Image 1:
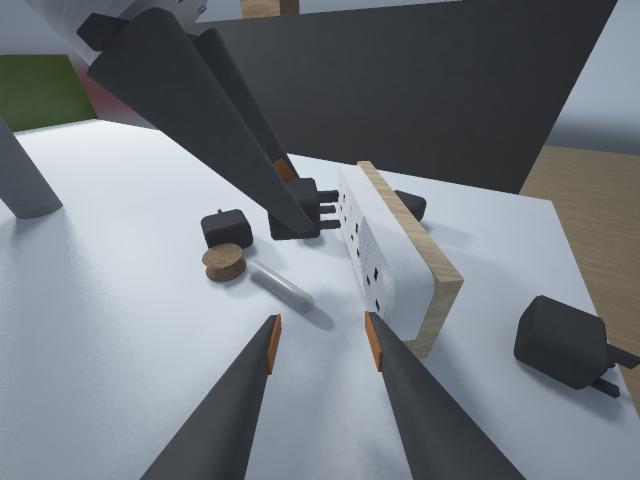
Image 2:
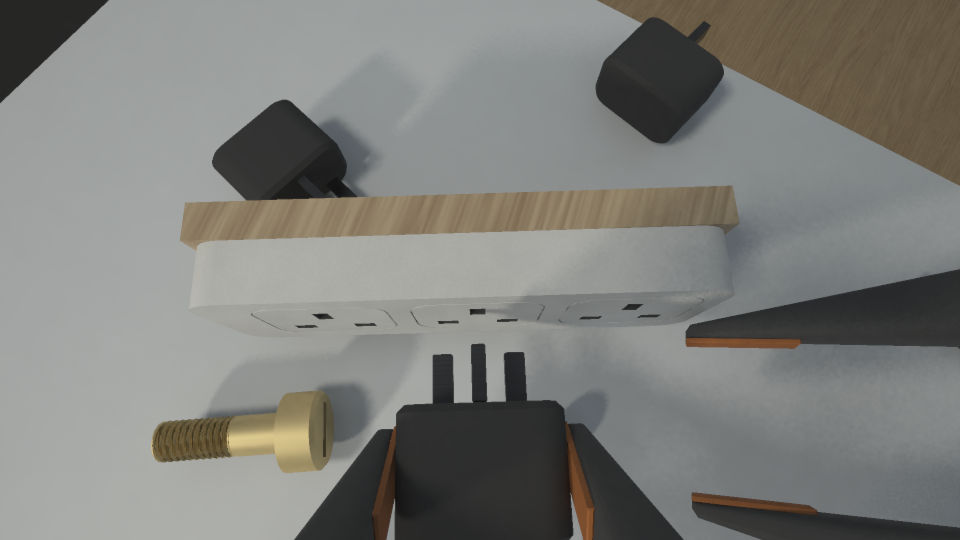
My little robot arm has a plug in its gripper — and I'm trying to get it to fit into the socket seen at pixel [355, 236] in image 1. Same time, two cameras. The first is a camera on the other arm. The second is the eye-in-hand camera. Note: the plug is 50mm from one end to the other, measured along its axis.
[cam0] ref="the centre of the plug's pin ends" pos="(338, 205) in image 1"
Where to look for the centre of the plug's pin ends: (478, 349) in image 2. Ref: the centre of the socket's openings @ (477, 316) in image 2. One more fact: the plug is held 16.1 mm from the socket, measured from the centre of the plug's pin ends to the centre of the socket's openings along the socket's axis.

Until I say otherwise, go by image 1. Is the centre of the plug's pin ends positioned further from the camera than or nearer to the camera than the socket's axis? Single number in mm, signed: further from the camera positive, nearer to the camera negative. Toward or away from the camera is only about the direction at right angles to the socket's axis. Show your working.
Image 1: tip at (338, 205), socket at (355, 236)
Image 2: tip at (478, 349), socket at (477, 316)
Let g be the gap along the axis, d the offset away from image 1's camera, and s the offset downward in image 1
s ≈ -25.2 mm
In image 1 it looks 11.6 mm out along the axis: 0.97 g + 0.23 d + 0.01 s = 11.6
In image 2 it looks -0.2 mm across the axis (right is positive): -0.84 d + 0.54 s = -0.2
Solving: g = 16.0 mm, d = -16.0 mm
So: -16.0

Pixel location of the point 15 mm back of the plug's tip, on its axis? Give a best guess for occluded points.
(318, 206)

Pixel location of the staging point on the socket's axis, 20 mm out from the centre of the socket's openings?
(332, 237)

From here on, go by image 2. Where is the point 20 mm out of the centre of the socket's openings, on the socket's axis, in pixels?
(479, 373)

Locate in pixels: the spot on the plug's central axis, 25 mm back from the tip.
(480, 438)

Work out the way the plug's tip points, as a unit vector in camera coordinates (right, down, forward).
[-0.03, -0.96, 0.28]

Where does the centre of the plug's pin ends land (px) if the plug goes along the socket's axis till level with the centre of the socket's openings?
(476, 296)

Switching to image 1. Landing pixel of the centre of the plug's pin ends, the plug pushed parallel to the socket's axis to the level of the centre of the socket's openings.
(358, 203)
